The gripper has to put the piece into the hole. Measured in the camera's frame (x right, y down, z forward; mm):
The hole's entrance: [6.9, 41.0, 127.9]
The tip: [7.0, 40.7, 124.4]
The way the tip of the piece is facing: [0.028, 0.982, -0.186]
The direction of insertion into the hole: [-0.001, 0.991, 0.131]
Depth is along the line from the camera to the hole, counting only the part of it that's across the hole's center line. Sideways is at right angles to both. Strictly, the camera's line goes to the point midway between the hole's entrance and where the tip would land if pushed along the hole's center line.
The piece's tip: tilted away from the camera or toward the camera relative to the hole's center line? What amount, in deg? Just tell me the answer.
Toward, 18°

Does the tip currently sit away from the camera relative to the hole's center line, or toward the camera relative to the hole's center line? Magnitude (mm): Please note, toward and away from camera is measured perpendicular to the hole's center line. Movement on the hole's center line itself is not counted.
Toward, 3 mm

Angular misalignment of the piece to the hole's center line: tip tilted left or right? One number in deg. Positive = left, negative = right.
-3
